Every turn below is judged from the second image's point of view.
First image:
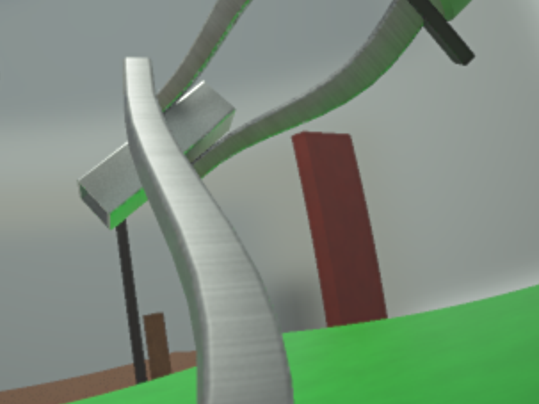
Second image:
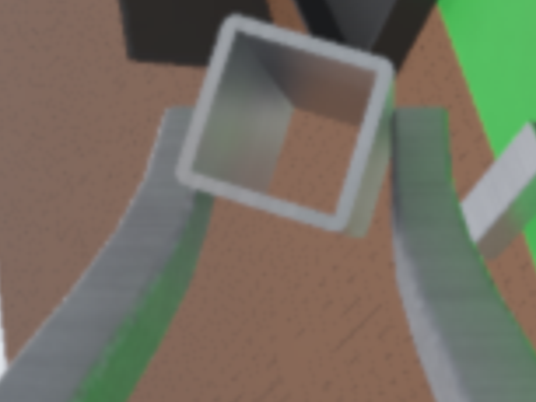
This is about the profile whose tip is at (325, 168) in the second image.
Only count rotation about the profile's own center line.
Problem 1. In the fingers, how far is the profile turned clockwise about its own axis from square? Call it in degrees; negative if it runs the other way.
17

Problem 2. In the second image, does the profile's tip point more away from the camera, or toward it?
Away
